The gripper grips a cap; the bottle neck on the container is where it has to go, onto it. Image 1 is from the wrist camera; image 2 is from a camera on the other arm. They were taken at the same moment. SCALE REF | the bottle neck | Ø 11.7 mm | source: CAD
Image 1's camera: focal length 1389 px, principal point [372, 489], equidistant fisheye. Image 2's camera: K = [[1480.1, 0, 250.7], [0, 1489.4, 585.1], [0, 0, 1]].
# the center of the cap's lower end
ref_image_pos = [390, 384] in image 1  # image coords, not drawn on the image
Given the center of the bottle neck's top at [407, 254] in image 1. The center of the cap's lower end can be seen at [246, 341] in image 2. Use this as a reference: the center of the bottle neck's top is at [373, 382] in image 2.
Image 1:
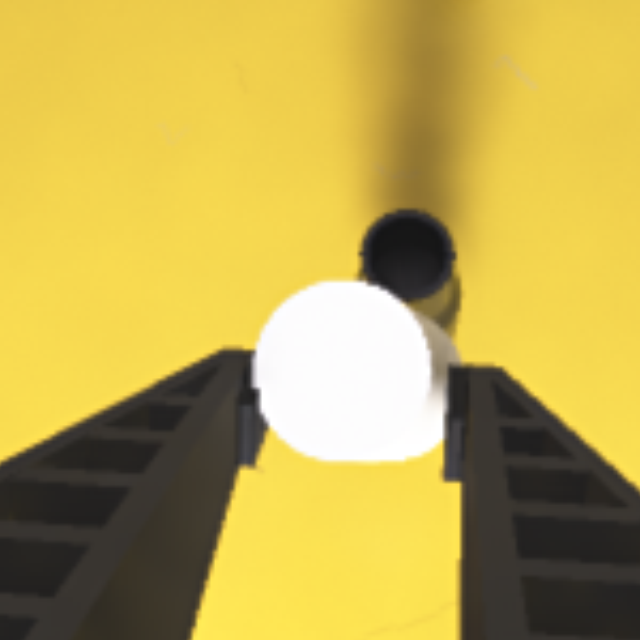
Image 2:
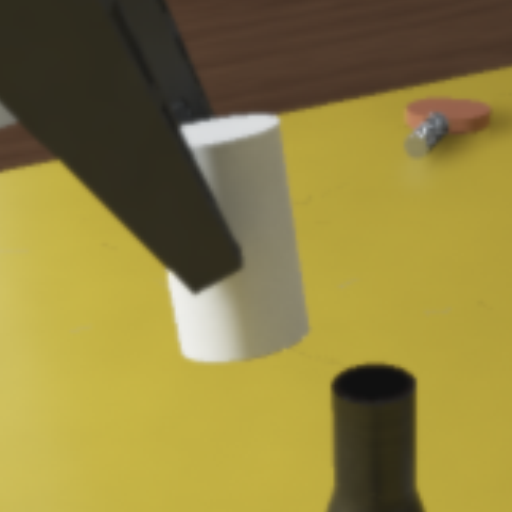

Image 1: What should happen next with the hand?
Swing the cap's upper end 9° to the right and 5° toward the top of the picture, pivoting on its leading end. Move the cap 2 mm to the right and 17 mm toward the top of the picture. Then guide it straight on.
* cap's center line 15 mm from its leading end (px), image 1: [365, 377]
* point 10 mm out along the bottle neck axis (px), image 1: [407, 234]
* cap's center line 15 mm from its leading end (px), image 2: [227, 229]
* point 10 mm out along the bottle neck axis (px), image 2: [373, 314]
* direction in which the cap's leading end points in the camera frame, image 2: [0.16, 0.89, 0.44]
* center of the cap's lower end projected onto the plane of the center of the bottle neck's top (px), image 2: [248, 386]
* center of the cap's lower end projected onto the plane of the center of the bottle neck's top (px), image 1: [391, 392]

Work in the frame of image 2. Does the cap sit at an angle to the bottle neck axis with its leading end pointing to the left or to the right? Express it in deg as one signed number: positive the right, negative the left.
6

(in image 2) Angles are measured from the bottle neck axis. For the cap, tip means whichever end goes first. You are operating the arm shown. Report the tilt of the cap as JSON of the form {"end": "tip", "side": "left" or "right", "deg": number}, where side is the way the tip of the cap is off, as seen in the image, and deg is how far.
{"end": "tip", "side": "right", "deg": 6}
